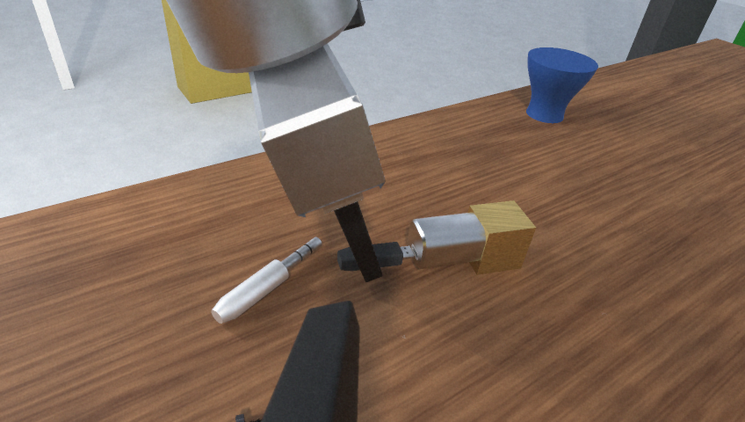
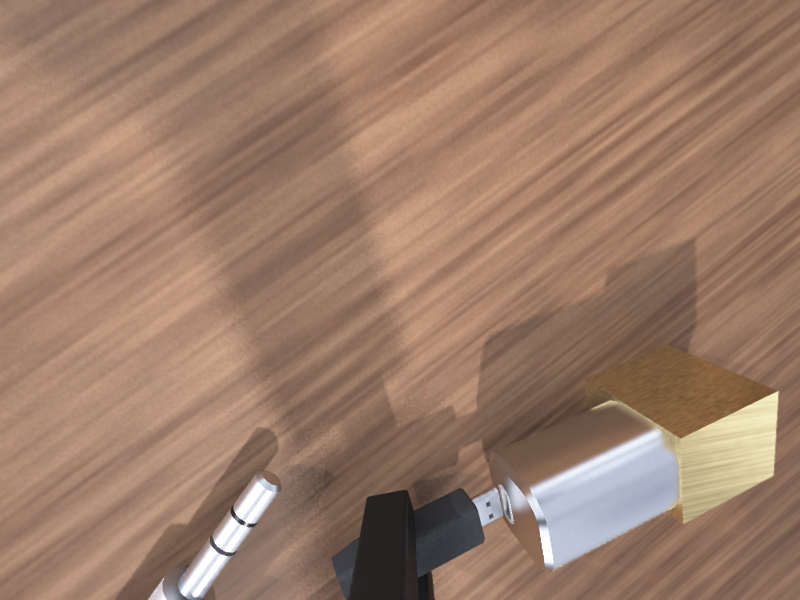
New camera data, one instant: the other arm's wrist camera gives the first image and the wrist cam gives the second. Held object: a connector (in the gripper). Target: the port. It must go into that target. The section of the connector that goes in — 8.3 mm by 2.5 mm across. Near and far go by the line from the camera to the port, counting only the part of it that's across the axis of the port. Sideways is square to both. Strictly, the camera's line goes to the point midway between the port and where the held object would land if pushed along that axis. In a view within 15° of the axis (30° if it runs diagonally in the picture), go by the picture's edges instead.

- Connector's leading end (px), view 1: [411, 251]
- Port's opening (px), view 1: [414, 252]
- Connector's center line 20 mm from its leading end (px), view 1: [376, 255]
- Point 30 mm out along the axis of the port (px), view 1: [360, 259]
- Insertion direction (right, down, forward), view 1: [0.96, -0.10, 0.25]
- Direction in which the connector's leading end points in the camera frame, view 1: [0.96, -0.09, 0.28]
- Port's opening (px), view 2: [506, 504]
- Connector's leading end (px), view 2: [499, 500]
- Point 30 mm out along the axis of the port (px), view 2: [388, 559]
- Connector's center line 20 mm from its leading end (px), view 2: [423, 539]
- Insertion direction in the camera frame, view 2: [0.92, -0.32, 0.23]
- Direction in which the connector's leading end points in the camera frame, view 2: [0.91, -0.34, 0.25]
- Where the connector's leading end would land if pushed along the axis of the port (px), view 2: [503, 498]
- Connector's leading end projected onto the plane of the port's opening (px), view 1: [413, 251]

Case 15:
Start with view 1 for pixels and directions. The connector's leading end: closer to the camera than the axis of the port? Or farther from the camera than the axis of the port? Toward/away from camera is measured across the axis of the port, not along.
Farther

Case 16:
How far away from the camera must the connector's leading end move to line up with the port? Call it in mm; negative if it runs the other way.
-1.3

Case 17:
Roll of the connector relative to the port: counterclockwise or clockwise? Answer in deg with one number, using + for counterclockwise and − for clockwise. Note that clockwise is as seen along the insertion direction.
+1

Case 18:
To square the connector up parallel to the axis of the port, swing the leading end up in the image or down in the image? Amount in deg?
1° up

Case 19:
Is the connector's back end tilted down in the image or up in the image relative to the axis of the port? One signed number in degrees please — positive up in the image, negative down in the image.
+1

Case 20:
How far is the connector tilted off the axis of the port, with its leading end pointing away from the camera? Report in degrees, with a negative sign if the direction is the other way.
+2

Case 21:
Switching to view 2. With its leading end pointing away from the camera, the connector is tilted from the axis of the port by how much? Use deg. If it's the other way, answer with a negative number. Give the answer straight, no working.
+1
